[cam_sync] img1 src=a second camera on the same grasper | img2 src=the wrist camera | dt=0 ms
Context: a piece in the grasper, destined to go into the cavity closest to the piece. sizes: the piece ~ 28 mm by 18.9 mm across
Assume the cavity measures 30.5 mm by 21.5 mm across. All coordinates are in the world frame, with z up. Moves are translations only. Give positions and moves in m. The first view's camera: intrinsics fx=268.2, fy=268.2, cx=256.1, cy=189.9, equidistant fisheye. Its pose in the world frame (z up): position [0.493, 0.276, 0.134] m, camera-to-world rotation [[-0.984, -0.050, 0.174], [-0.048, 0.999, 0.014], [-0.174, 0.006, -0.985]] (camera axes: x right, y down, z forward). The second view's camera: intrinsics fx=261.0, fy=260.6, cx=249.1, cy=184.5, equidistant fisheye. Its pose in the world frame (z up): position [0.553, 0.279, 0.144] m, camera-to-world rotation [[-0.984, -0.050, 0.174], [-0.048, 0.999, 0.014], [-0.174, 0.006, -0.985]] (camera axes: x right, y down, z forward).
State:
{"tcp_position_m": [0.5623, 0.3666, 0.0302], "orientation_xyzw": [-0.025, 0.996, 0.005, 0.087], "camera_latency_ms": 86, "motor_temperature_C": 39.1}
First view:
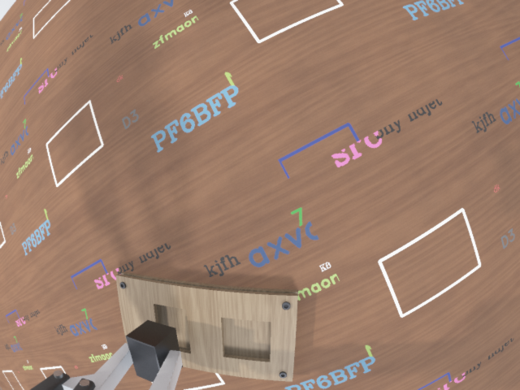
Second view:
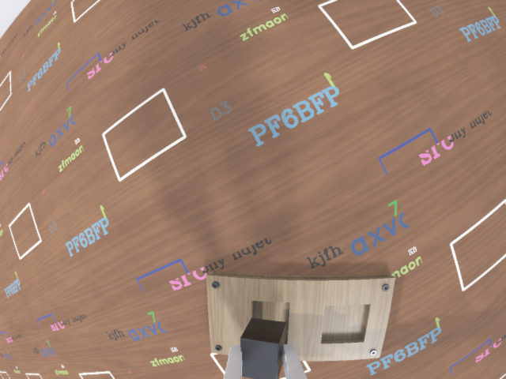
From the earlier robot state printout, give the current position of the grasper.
[0.5623, 0.3666, 0.0302]
